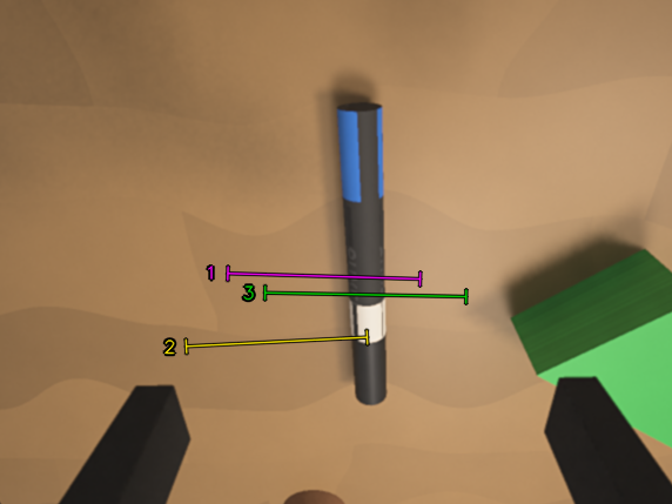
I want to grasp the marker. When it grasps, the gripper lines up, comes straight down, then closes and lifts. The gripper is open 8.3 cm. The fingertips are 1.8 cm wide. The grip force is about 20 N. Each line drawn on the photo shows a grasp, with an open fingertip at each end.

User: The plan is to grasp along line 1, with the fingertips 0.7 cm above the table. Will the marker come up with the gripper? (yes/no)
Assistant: yes
